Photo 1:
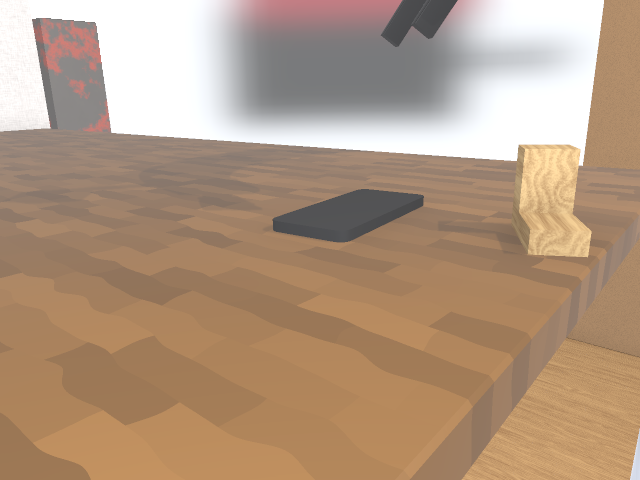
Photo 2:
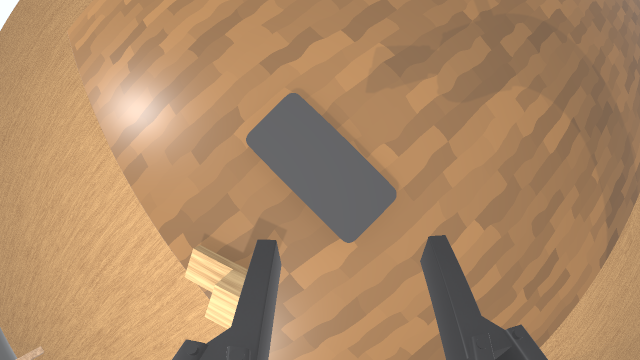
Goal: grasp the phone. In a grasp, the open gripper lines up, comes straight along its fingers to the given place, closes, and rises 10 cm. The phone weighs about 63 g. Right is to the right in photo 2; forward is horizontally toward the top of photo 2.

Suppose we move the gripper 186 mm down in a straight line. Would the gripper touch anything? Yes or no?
Yes
